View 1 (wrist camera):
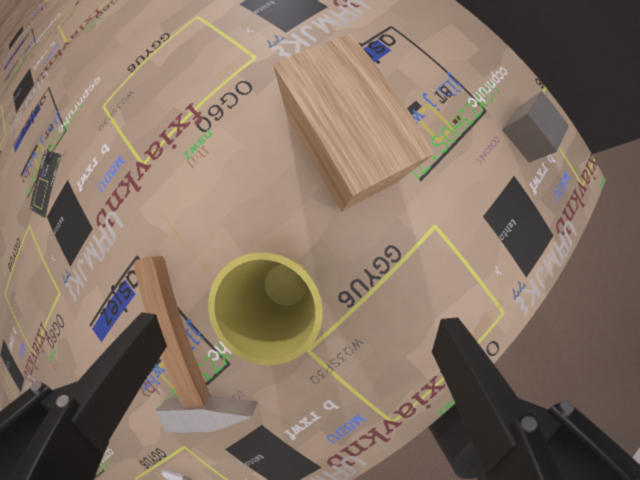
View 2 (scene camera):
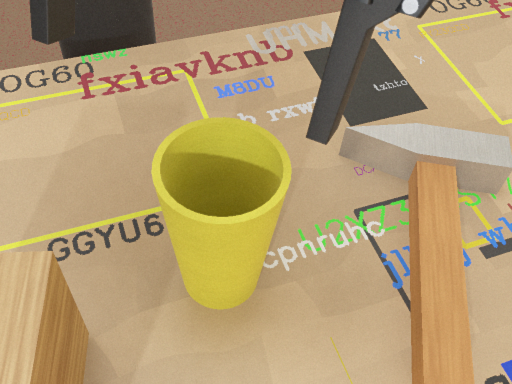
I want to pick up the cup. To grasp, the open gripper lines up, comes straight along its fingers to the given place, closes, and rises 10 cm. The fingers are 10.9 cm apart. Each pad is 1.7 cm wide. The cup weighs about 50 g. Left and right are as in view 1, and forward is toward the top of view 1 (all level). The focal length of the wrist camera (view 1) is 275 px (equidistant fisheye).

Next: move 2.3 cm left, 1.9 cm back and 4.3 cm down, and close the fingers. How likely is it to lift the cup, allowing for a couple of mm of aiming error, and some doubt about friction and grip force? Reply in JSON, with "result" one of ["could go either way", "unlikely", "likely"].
{"result": "could go either way"}

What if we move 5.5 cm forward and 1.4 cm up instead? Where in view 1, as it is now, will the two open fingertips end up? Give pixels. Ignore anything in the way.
(138, 188) and (455, 184)

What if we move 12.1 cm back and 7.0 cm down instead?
(236, 445) and (378, 448)

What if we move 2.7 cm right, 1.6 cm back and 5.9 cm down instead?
(256, 331) and (435, 327)

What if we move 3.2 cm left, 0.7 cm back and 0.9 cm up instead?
(97, 340) and (357, 368)
